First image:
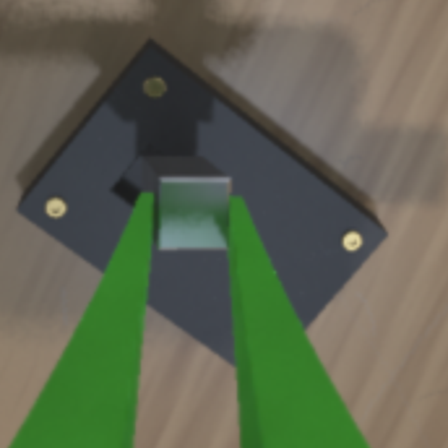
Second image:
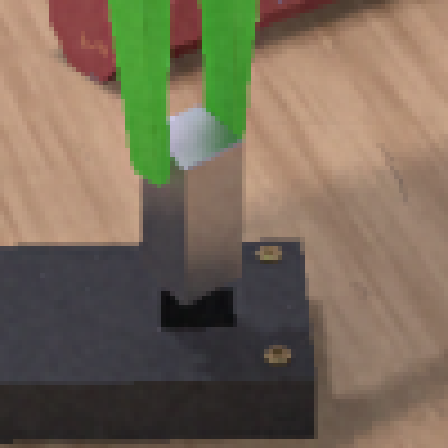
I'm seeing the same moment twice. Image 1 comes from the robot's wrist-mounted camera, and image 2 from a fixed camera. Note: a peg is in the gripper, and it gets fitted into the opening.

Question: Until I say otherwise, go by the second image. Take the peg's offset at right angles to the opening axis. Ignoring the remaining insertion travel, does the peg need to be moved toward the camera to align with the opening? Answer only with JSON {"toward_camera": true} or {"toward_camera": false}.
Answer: {"toward_camera": false}
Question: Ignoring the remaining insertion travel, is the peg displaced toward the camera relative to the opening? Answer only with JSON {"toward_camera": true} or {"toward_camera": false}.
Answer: {"toward_camera": true}
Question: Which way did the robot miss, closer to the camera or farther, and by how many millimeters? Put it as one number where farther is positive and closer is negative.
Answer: -4.3 mm
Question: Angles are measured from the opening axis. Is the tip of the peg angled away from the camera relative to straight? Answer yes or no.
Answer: yes
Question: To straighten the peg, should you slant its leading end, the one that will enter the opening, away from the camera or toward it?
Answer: toward
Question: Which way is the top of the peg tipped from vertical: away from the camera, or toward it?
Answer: toward
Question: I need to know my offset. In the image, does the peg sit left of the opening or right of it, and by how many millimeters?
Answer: Left of it, 0.9 mm
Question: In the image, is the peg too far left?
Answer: Yes
